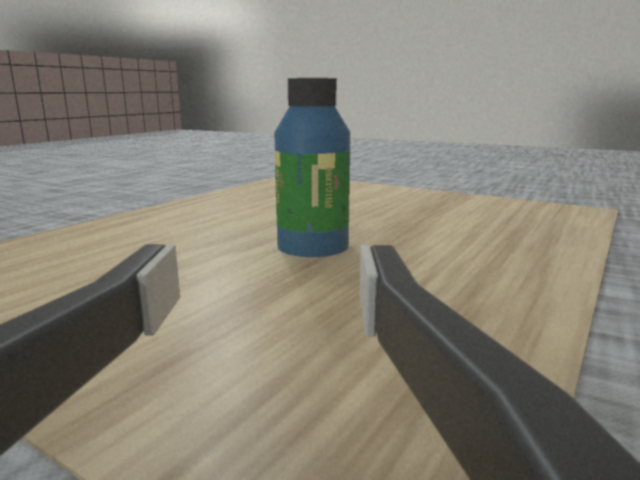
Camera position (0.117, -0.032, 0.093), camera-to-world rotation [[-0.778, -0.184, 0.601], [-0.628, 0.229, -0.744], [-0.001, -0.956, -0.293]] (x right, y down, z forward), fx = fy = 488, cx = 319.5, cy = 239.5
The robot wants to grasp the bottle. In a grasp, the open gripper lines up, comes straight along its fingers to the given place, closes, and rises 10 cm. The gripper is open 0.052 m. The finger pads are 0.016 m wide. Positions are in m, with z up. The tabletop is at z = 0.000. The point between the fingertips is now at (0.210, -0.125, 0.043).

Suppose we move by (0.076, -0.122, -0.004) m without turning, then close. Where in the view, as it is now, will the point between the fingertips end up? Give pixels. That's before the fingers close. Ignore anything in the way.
(325, 188)

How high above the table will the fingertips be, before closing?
0.040 m

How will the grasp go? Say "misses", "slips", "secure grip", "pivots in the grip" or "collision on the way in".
slips

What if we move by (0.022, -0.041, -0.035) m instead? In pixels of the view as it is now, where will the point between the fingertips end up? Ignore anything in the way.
(303, 313)

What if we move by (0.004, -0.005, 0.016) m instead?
(269, 211)

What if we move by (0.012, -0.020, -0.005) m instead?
(285, 262)
